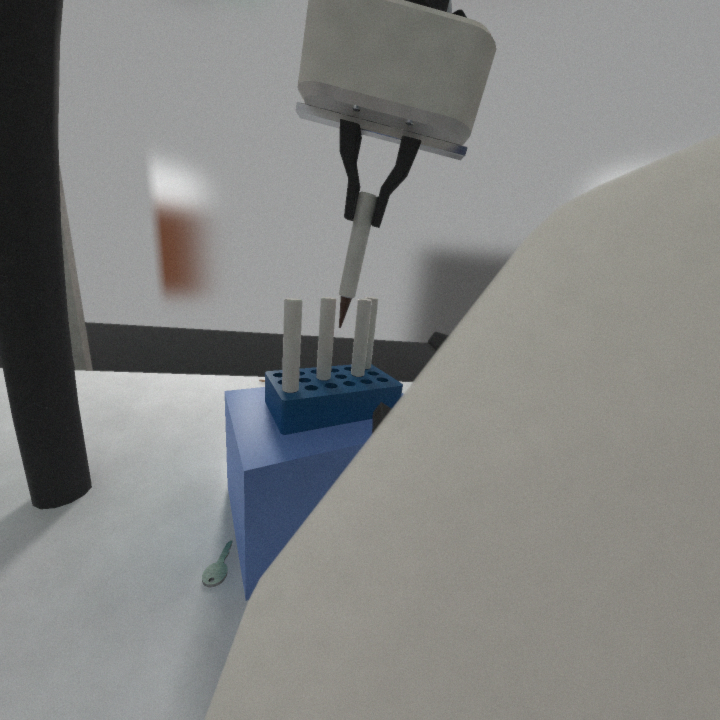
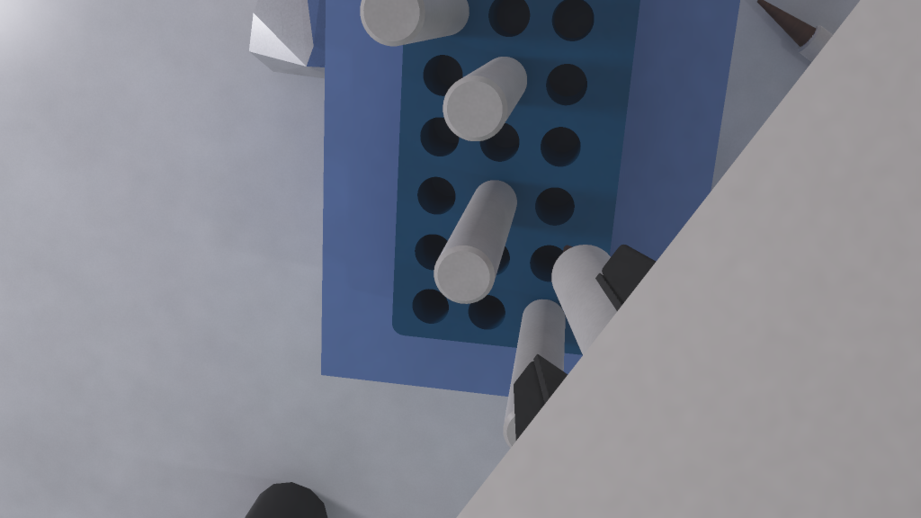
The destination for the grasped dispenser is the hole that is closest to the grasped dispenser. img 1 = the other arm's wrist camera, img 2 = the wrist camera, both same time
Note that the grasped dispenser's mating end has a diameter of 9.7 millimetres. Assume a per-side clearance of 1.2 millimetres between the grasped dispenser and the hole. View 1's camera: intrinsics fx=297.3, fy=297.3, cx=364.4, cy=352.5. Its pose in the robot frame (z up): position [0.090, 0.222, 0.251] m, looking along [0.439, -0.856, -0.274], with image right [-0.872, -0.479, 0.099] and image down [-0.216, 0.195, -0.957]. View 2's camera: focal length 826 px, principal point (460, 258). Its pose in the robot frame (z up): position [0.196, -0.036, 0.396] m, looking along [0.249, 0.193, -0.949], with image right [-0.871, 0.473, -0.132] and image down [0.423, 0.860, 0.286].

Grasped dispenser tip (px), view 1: (339, 327)
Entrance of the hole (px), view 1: (331, 385)
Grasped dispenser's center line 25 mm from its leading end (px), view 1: (345, 298)
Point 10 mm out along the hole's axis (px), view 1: (331, 375)
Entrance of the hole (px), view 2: (554, 206)
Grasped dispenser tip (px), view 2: (567, 248)
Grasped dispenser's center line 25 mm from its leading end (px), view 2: (582, 273)
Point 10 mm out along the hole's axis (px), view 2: (553, 214)
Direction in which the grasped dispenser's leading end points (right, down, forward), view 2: [0.00, -0.22, 0.98]
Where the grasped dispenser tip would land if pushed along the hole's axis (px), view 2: (568, 200)
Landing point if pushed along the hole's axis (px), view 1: (335, 387)
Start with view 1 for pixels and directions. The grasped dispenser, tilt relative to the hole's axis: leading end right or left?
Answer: Left
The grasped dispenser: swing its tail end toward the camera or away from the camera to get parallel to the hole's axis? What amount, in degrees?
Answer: 5° away
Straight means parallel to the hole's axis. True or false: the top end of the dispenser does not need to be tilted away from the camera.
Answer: False
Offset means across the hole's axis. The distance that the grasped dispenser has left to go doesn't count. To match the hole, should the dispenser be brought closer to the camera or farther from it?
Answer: Farther
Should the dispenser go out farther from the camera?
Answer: Yes
